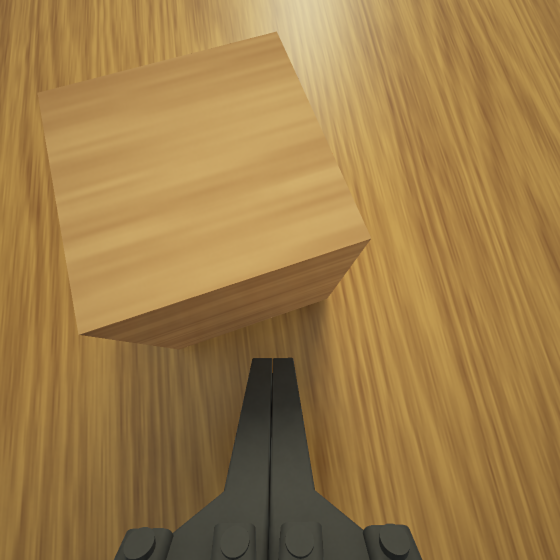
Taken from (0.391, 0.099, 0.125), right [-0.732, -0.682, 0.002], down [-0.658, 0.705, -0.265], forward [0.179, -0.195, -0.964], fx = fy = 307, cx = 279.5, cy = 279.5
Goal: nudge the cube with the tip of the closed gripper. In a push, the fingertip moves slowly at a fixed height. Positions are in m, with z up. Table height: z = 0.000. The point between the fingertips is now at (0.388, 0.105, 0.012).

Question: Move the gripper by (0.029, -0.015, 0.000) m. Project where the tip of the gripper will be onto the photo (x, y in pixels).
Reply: (244, 297)

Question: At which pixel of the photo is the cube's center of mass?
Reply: (218, 221)

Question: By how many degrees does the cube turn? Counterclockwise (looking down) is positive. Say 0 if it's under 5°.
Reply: 0
